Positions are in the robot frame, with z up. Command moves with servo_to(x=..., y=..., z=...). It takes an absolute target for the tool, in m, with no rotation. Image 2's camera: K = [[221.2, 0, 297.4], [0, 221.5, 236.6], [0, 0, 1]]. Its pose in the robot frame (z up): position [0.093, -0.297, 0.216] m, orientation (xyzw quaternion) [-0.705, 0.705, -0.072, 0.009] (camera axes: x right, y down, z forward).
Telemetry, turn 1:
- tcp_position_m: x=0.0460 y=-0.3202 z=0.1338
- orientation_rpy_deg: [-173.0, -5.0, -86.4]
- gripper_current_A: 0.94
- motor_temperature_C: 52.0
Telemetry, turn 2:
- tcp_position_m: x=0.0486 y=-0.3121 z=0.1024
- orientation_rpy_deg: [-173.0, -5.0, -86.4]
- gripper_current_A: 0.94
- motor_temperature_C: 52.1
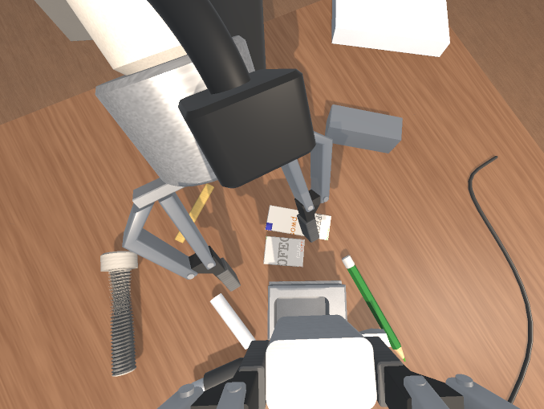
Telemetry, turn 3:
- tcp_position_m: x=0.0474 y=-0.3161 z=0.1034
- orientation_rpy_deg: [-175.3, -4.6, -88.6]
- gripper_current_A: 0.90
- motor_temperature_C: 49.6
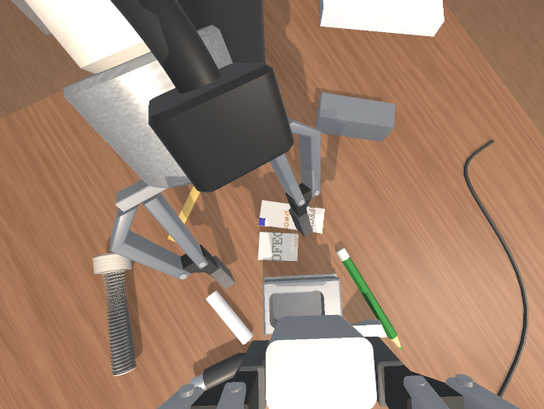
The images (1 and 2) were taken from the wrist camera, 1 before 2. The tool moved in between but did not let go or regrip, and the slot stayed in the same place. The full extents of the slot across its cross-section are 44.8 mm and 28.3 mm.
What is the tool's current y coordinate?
-0.3161

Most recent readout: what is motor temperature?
49.6 C

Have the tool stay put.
servo_to(x=0.0474, y=-0.3161, z=0.1034)
